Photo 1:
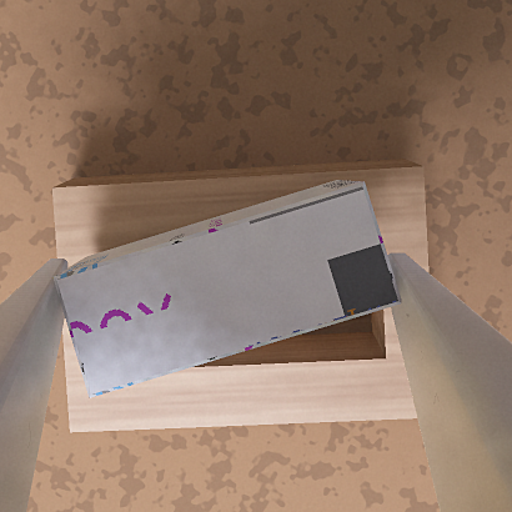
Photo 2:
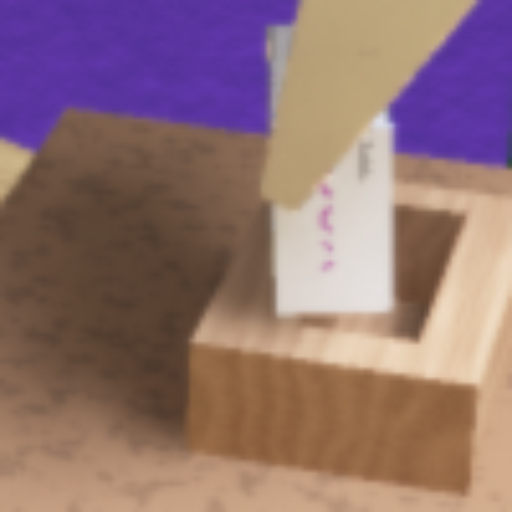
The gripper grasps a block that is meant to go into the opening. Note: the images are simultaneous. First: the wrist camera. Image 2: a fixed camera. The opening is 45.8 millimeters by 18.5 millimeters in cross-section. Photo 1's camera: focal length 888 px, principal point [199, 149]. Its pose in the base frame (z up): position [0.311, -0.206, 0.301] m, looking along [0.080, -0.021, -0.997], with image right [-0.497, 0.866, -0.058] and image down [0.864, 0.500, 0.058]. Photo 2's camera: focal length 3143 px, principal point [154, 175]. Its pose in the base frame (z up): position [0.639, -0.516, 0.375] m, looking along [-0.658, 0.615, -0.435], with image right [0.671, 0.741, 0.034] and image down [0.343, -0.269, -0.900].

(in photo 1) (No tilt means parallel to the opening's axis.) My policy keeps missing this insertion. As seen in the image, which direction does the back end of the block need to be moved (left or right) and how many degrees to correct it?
Left, 1.7 degrees
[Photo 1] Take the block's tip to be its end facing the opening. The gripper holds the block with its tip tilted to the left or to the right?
The tip is tilted to the left.
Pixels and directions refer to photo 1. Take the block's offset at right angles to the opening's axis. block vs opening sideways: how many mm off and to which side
4.1 mm, left
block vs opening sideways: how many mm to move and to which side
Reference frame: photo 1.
4.1 mm, right
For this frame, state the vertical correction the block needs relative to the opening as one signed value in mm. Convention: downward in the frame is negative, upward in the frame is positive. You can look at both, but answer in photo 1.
-8.5 mm
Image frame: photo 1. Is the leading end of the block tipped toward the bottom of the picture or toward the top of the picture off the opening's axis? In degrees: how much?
4.8° down
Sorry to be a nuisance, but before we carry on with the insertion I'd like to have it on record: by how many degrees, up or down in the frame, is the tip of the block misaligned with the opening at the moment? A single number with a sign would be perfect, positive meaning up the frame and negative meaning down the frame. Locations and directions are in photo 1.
-4.8°
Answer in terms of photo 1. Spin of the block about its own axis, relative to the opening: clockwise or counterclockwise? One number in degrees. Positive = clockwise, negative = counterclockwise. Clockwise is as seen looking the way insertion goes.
-13.7
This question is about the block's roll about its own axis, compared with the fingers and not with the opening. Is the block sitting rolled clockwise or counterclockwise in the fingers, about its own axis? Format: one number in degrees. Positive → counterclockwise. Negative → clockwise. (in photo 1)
16.0
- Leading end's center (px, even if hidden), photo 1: [226, 266]
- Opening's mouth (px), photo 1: [250, 312]
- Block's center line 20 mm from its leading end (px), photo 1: [226, 280]
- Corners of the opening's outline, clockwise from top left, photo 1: [115, 266], [380, 252], [386, 358], [123, 370]
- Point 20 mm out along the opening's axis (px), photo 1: [249, 344]
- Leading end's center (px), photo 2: [329, 254]
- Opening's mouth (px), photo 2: [386, 267]
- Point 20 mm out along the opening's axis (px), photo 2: [395, 152]
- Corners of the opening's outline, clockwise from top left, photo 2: [356, 198], [467, 213], [419, 342], [299, 324]
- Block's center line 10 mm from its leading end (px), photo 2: [328, 196]
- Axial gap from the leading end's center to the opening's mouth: 2.5 mm
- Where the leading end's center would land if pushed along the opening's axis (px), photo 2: [328, 269]
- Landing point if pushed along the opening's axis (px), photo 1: [226, 263]
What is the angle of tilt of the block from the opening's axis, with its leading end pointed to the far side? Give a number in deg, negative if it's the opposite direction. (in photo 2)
-2.8
